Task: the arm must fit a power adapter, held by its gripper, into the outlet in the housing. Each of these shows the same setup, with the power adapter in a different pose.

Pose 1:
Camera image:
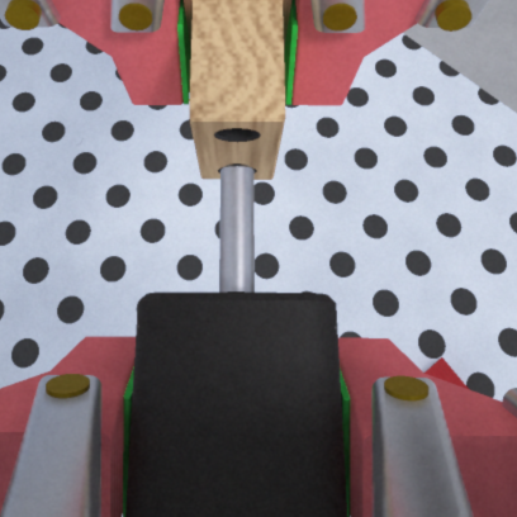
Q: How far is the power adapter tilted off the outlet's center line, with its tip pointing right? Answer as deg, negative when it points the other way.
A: 0

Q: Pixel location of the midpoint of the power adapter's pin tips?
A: [237, 183]

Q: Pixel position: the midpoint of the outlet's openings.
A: [237, 154]

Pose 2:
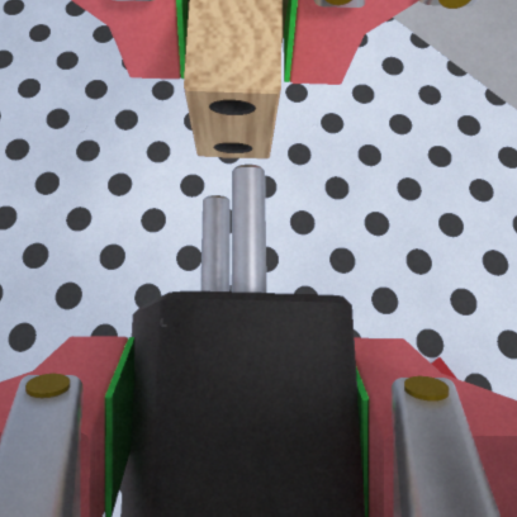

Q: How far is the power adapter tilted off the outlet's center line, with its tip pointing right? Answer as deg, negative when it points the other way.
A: -2

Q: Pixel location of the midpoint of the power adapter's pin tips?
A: [231, 183]

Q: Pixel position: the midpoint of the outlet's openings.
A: [232, 129]
